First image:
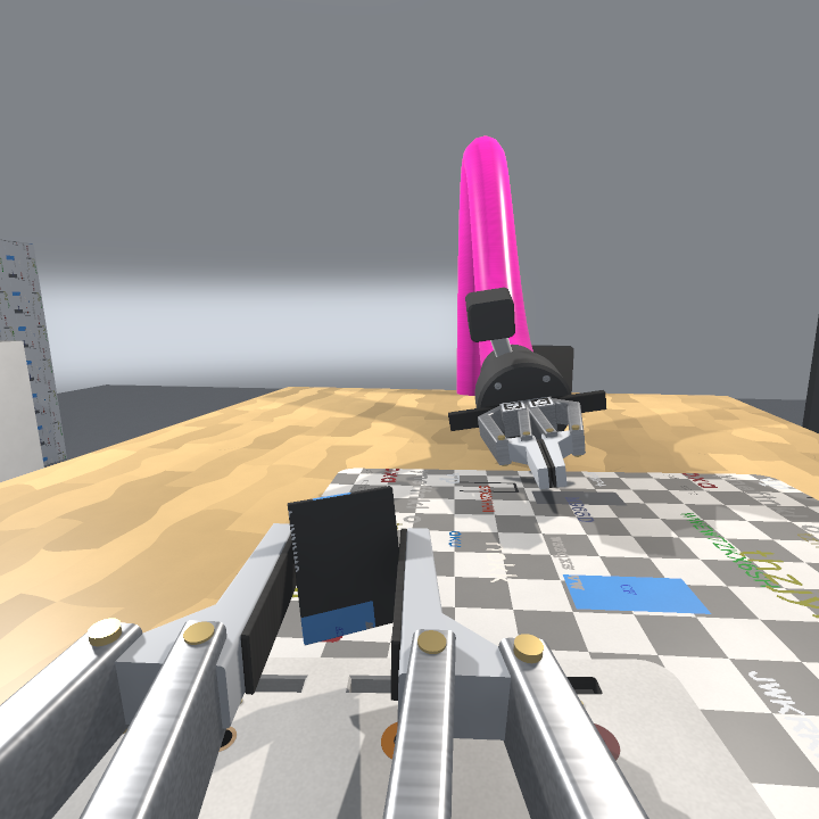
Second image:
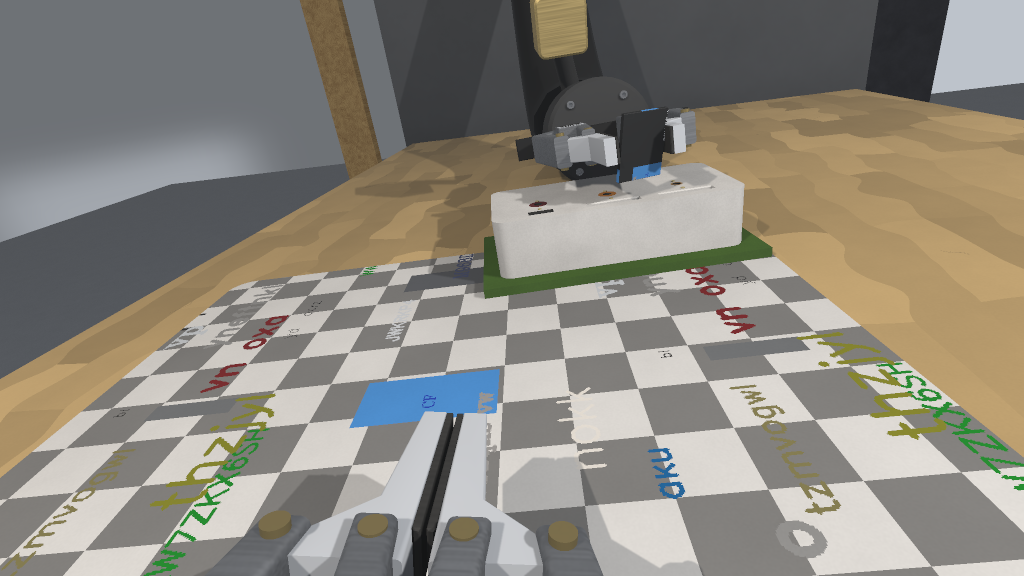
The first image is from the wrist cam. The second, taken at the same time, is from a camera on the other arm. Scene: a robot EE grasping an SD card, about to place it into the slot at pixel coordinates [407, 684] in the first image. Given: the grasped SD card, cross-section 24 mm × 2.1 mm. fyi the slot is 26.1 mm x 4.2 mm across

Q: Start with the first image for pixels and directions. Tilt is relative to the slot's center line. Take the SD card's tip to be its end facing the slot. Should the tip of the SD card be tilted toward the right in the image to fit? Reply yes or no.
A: no
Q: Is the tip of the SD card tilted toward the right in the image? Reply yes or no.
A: yes
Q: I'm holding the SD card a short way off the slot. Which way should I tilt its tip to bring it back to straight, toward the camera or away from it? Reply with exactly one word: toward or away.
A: away
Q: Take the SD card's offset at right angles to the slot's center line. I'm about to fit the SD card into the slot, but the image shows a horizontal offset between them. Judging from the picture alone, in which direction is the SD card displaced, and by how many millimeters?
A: Left, 11 mm.
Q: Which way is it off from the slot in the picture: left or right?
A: Left
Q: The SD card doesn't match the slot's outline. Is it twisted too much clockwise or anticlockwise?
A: anticlockwise
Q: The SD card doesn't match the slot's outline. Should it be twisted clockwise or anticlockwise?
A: clockwise
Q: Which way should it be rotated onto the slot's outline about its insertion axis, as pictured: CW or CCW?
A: CW
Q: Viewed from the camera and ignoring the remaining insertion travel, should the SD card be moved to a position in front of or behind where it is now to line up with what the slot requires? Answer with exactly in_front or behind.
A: in_front
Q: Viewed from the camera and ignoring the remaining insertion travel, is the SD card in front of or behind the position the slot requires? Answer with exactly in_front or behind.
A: behind
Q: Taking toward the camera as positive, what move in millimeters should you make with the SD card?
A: 5 mm
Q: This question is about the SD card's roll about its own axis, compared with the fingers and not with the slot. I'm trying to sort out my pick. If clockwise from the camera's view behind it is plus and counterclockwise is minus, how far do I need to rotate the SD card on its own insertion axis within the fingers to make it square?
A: 19°
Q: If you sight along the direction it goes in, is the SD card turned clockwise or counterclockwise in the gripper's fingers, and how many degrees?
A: Counterclockwise, 19 degrees
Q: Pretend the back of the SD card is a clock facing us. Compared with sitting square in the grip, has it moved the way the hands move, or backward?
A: It has moved backward, 19°.
